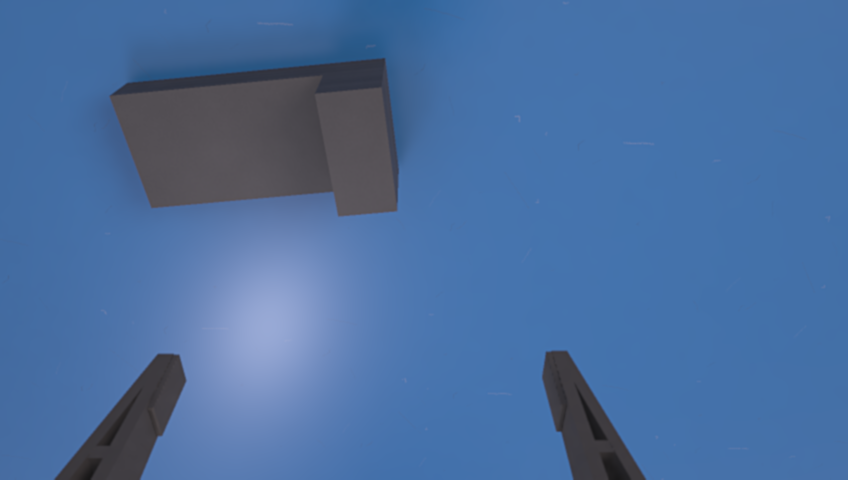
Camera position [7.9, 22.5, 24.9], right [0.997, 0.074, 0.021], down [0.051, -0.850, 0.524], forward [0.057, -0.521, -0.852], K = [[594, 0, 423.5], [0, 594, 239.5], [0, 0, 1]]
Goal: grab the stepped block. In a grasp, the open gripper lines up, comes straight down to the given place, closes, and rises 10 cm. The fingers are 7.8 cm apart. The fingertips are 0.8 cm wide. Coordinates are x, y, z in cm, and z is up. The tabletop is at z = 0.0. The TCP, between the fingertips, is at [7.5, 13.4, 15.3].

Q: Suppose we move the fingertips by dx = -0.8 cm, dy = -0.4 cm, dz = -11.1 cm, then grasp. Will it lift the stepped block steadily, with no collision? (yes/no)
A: no

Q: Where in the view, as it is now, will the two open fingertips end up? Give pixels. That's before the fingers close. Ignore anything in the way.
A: [258, 167] and [465, 167]

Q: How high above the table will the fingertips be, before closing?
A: 4.3 cm
